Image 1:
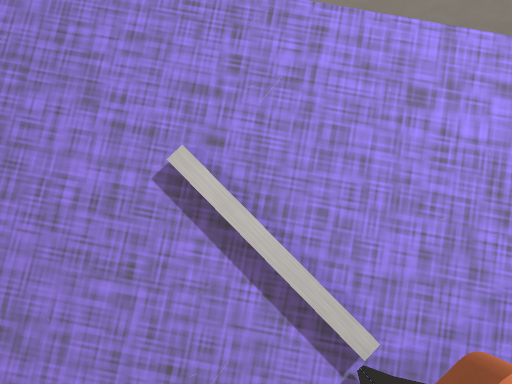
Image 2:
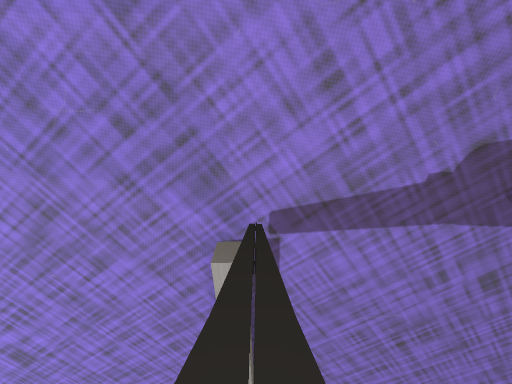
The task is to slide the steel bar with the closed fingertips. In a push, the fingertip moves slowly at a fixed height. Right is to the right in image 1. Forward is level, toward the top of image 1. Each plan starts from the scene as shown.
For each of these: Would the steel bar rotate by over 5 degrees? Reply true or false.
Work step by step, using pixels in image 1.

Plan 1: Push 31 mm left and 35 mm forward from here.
Center of mass: (269, 248)
Path: (366, 375) to (326, 329)
Looking along the push, its line passes 8 mm left of the center of mass.
The fingertip meets that side 87° from head-on, so it slides along it, and the force ends up near the center of mass.
Answer: false

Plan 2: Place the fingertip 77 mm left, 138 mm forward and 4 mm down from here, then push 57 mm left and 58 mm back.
Center of mass: (269, 248)
Path: (270, 207) to (202, 275)
Looking along the push, its line passes 25 mm right of the center of mass.
Pushing on the right turns it counterclockwise.
Answer: true

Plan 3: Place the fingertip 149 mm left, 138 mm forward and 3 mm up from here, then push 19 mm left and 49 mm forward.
Center of mass: (269, 248)
Path: (187, 206) to (166, 149)
Looking along the push, its line passes 53 mm left of the center of mass.
The fingertip meets that side 66° from head-on, so it slides along it, and the force ends up near the center of mass.
Answer: false

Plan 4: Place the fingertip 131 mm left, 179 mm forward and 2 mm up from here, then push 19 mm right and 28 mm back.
Center of mass: (269, 248)
Path: (209, 159) to (230, 190)
The line of the push goes through the center of mass.
That leaves almost no lever to turn it.
Answer: false

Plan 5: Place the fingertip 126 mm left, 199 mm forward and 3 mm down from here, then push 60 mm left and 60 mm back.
Center of mass: (269, 248)
Path: (215, 138) to (144, 204)
Looking along the push, its line passes 103 mm right of the center of mass.
Pushing on the right turns it counterclockwise.
Answer: true

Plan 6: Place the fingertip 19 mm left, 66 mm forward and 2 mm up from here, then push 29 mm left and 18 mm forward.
Center of mass: (269, 248)
Path: (341, 292) to (305, 270)
The line of the push goes through the center of mass.
That leaves almost no lever to turn it.
Answer: false
